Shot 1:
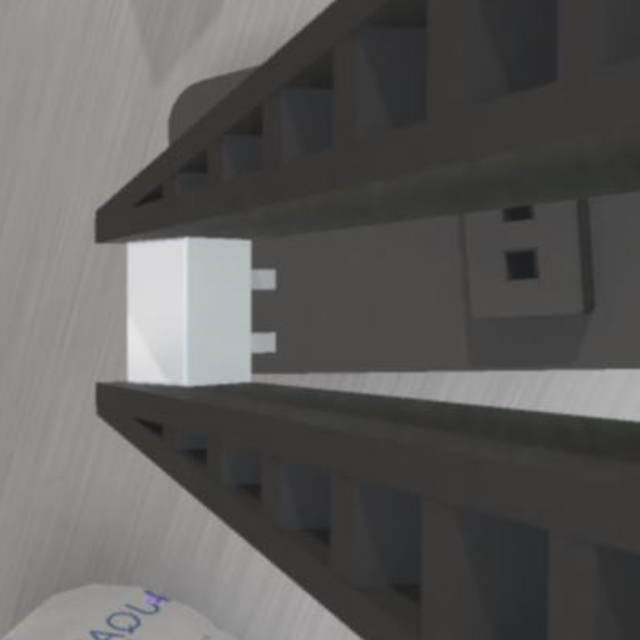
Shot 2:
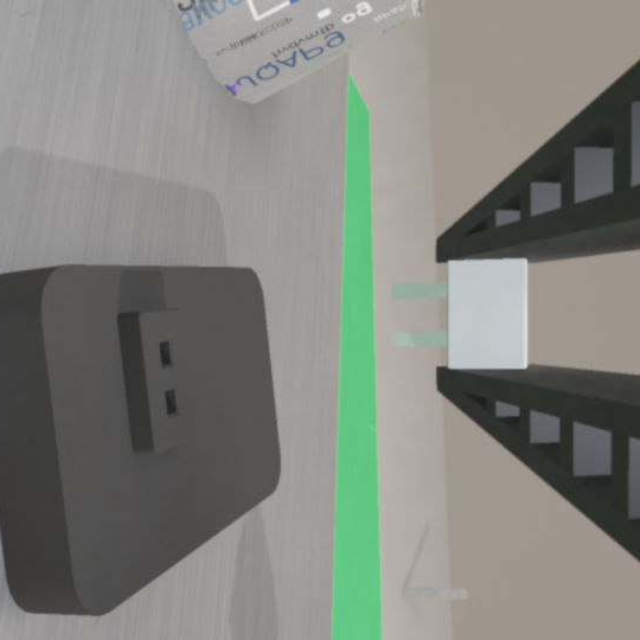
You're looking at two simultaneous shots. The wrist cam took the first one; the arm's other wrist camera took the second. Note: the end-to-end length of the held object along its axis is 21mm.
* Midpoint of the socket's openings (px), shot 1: (517, 236)
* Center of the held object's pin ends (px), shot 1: (267, 311)
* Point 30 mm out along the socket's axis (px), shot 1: (408, 248)
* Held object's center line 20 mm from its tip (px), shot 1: (162, 312)
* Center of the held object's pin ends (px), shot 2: (393, 315)
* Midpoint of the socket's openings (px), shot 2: (170, 377)
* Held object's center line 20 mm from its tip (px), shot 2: (518, 313)
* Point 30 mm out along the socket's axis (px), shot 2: (347, 363)
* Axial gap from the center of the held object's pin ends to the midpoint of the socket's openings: 34 mm
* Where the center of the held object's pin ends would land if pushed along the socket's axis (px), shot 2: (208, 333)
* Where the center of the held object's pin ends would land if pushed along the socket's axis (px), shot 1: (398, 290)
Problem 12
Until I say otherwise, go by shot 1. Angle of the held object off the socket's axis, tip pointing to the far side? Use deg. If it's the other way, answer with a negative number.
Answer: -3
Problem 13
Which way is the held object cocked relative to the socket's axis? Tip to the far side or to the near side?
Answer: Near side
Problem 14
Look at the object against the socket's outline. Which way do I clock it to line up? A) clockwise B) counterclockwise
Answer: B
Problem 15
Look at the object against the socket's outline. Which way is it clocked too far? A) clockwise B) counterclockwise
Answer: A
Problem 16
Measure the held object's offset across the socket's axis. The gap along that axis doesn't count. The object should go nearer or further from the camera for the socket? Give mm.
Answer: Nearer, 17 mm.
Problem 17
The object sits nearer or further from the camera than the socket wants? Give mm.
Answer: Further, 17 mm.
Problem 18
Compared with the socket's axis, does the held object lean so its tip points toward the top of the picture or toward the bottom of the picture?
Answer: Down
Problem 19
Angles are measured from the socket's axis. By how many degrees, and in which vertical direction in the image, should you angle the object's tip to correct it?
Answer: 5° up
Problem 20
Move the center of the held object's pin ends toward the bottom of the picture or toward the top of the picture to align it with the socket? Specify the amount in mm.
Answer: Up, 5 mm
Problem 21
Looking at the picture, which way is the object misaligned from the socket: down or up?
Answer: Down
